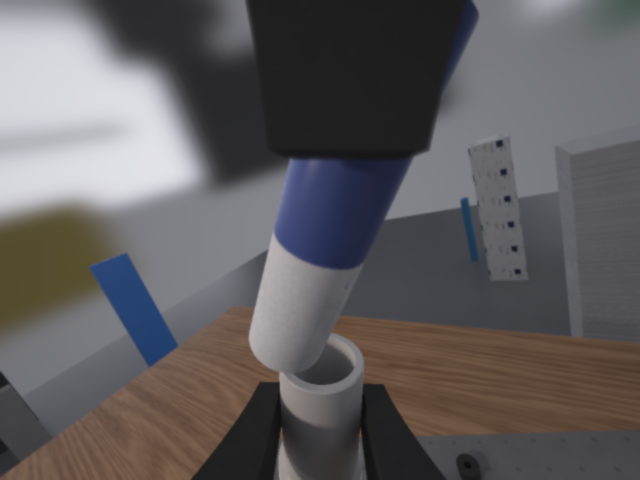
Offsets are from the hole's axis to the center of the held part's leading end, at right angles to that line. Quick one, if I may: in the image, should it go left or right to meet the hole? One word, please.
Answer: right
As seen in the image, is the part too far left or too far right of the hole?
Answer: Too far left
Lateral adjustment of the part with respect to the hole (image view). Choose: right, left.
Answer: Right
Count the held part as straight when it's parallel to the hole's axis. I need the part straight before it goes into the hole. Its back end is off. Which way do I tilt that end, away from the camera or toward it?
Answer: Away from the camera.
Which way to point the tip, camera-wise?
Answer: Toward the camera.
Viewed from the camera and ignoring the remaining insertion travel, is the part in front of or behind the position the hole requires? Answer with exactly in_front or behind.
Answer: in_front
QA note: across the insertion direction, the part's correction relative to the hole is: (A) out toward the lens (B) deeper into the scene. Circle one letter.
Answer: B
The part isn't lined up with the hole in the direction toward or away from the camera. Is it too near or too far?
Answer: Too near
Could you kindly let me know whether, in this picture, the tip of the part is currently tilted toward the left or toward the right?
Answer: The tip is tilted toward the left.
